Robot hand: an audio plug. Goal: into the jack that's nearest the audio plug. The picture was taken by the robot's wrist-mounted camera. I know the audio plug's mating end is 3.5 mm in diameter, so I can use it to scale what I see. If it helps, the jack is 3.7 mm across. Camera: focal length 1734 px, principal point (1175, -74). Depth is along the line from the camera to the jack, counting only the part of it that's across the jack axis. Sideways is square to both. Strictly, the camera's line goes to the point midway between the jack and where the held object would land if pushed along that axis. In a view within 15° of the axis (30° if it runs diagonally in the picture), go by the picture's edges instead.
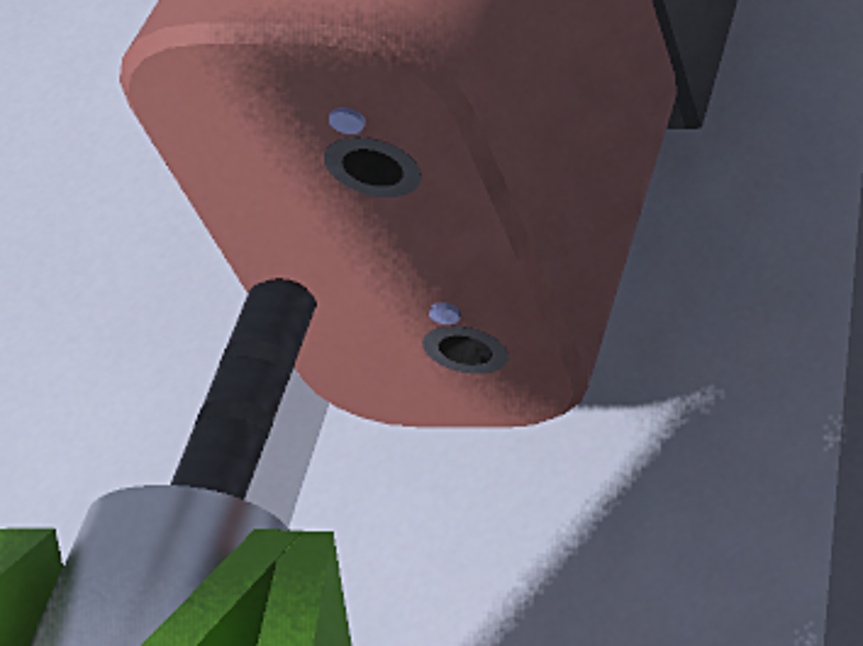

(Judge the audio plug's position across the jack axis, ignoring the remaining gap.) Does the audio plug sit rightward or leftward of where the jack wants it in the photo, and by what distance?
Leftward, 1.5 mm

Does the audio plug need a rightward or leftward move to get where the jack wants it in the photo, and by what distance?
Rightward, 1.5 mm

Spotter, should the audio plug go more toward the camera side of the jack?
No

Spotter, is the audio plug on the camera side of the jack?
Yes

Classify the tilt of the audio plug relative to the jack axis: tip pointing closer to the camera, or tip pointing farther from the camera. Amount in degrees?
closer, 0.3°

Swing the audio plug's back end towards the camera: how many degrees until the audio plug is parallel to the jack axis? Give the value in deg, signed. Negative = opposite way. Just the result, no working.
0.3

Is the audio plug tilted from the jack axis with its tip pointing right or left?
left

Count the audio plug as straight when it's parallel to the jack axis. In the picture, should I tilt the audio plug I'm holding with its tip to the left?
No
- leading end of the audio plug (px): (285, 290)
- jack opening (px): (373, 167)
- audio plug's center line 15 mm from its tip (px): (184, 550)
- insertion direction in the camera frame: [0.01, -0.68, 0.74]
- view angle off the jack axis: 55.0°
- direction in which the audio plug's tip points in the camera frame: [-0.03, -0.70, 0.71]
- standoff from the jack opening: 13.0 mm
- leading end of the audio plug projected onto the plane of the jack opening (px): (369, 113)
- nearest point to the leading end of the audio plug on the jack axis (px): (292, 343)
